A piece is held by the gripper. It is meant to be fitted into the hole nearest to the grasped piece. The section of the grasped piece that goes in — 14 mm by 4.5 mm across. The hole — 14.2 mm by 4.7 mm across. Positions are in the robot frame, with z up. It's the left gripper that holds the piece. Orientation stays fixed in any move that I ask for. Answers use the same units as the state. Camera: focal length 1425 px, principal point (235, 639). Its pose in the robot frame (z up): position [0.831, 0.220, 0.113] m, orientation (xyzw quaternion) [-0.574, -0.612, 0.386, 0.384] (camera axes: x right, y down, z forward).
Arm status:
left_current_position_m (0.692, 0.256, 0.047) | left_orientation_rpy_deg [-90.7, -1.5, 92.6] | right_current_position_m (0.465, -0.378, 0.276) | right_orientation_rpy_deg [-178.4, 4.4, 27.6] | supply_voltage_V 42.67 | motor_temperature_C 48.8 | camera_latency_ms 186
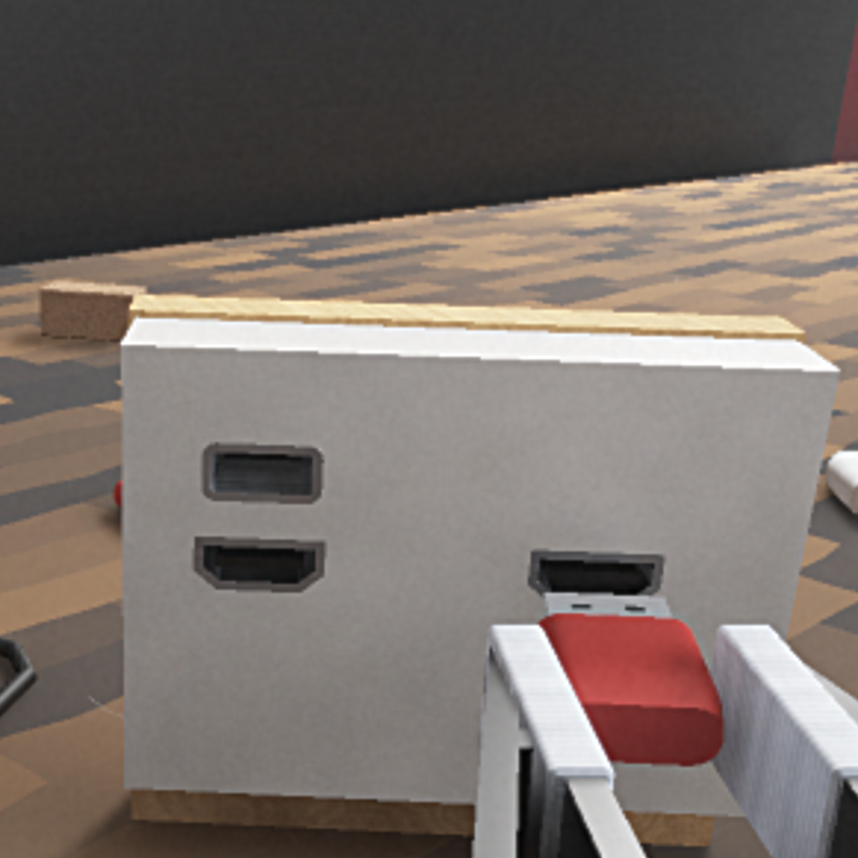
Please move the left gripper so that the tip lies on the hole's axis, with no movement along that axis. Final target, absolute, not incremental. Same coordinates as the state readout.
(0.692, 0.257, 0.047)

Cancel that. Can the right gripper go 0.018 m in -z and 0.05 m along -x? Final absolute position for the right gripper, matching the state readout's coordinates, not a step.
(0.415, -0.378, 0.258)
